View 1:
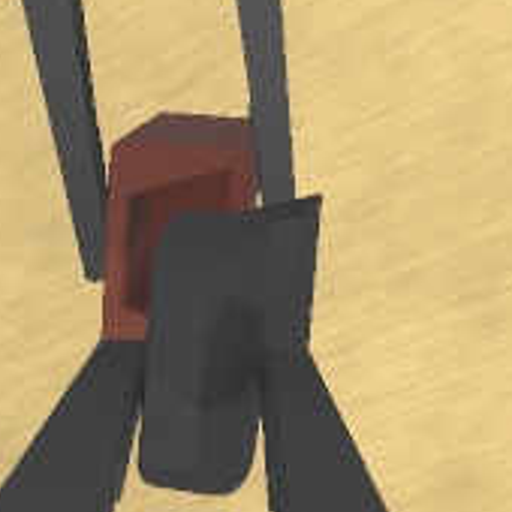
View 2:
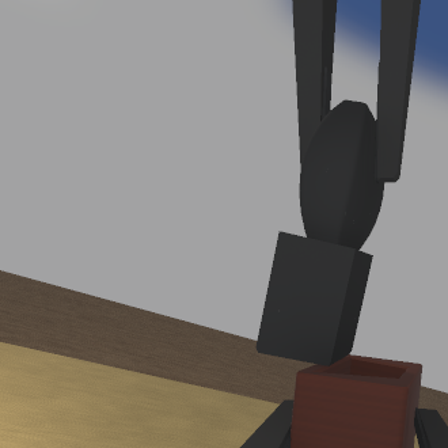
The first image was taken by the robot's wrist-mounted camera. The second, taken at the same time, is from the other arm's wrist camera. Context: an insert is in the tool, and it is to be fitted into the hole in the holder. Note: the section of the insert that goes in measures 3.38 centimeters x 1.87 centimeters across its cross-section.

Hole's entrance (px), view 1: x=174, y=255
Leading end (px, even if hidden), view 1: x=266, y=274
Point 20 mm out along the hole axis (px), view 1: x=159, y=285
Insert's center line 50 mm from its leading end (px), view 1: x=208, y=349
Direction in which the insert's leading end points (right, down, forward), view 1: [0.19, -0.07, 0.98]
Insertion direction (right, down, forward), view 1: [0.06, -0.14, 0.99]
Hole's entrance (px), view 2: x=369, y=367
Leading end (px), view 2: x=311, y=352
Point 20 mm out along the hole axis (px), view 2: x=376, y=297
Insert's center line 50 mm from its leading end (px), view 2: x=347, y=183
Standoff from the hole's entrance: 1.9 mm
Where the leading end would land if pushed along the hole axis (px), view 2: x=311, y=358
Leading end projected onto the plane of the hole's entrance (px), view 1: x=267, y=271
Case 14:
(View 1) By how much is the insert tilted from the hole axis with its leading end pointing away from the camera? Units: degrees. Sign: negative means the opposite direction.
1
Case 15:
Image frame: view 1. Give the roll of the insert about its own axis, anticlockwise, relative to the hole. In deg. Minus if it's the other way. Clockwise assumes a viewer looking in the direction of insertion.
0
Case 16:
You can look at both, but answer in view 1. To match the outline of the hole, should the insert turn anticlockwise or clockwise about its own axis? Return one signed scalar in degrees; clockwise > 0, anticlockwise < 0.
0
